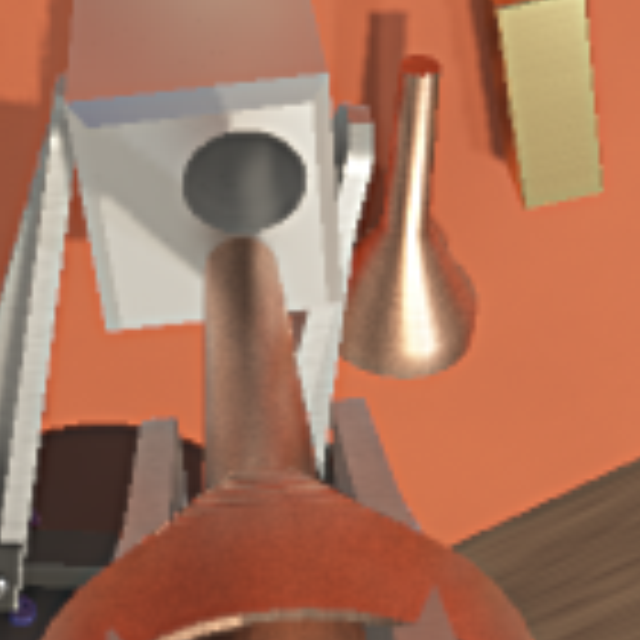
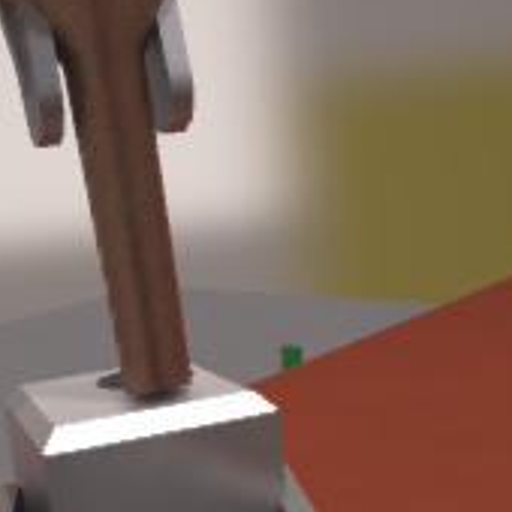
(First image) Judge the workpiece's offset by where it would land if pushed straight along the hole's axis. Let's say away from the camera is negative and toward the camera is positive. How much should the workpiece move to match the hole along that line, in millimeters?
+13 mm

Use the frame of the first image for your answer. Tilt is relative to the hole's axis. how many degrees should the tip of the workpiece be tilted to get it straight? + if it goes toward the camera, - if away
+9°

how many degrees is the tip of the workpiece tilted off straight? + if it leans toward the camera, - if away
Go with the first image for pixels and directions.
-9°

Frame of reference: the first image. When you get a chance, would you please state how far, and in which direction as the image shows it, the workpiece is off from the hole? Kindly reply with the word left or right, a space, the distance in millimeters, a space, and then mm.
left 2 mm

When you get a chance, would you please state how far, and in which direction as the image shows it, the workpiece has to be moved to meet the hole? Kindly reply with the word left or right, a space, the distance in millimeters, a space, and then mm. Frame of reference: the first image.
right 2 mm

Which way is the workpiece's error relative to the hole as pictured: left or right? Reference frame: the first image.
Left
